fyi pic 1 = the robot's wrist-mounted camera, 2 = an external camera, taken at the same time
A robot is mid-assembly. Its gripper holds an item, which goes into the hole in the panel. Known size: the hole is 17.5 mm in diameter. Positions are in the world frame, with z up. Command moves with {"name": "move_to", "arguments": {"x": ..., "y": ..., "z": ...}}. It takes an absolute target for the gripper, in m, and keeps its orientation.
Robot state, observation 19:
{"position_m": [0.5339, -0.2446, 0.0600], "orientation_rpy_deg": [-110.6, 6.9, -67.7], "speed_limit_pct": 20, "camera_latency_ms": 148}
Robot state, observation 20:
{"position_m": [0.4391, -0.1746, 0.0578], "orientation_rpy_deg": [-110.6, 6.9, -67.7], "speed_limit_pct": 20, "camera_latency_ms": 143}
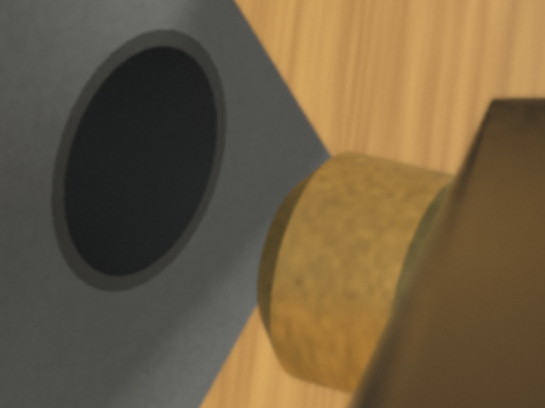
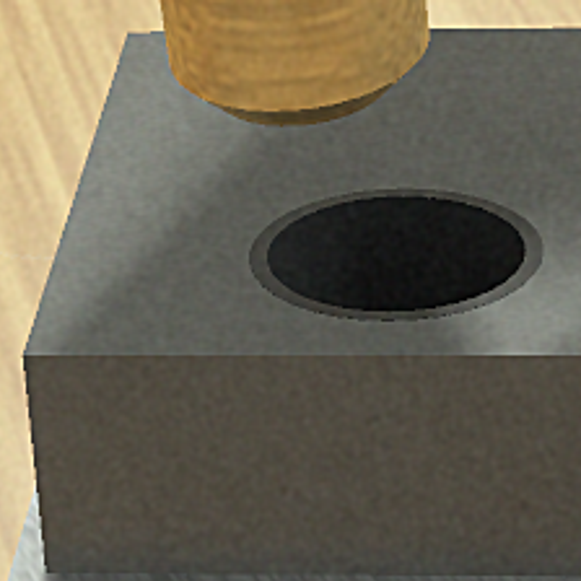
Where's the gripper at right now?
[0.4391, -0.1746, 0.0578]

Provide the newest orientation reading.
[-110.6, 6.9, -67.7]

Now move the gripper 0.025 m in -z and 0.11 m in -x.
{"name": "move_to", "arguments": {"x": 0.3291, "y": -0.1746, "z": 0.0328}}

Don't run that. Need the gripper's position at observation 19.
[0.5339, -0.2446, 0.0600]
